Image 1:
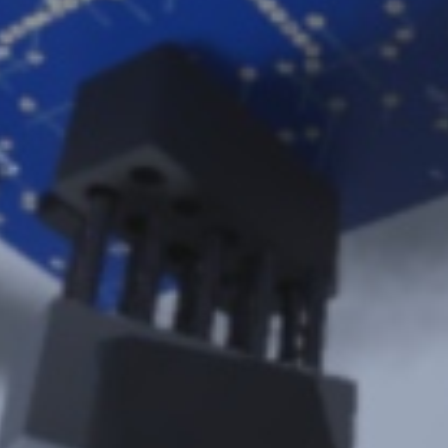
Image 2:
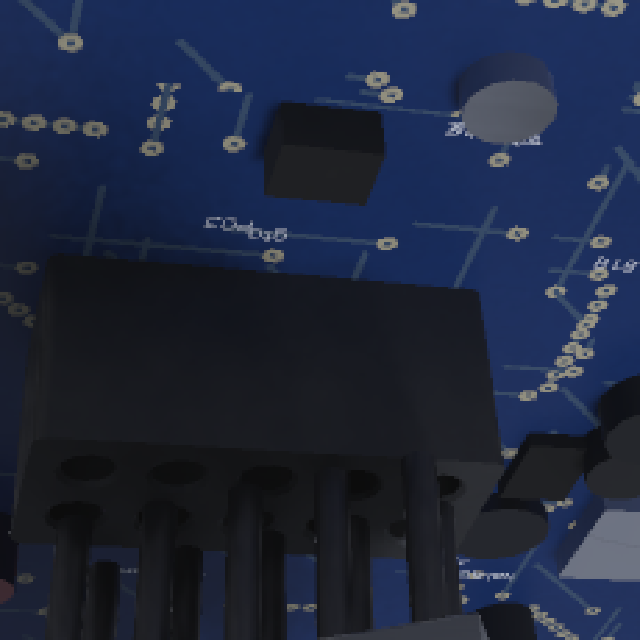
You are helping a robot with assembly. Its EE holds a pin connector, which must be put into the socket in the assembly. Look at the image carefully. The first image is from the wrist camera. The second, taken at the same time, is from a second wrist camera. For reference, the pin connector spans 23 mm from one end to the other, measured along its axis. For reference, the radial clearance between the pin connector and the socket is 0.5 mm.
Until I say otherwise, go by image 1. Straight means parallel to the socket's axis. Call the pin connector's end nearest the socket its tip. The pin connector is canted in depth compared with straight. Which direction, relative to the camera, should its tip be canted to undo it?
Away from the camera

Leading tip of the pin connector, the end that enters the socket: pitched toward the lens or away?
Toward the lens

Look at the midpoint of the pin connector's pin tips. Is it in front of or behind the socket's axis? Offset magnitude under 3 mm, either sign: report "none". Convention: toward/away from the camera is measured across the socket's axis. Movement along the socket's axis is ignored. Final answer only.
none

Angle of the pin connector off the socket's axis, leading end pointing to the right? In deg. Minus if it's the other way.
1

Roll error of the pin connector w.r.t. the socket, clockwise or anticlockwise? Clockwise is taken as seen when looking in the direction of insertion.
anticlockwise

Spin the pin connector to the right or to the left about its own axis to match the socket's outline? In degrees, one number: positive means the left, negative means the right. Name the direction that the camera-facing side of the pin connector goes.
-28
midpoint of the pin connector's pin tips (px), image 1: [203, 249]
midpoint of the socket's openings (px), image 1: [200, 246]
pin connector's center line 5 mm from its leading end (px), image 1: [196, 298]
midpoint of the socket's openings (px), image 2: [257, 503]
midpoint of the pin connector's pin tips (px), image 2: [257, 516]
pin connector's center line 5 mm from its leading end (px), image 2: [256, 596]
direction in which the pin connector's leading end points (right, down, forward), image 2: [-0.07, -0.63, 0.77]
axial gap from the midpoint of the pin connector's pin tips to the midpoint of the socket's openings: 0.6 mm
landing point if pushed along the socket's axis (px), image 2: [257, 507]
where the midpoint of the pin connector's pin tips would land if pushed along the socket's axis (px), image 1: [204, 244]
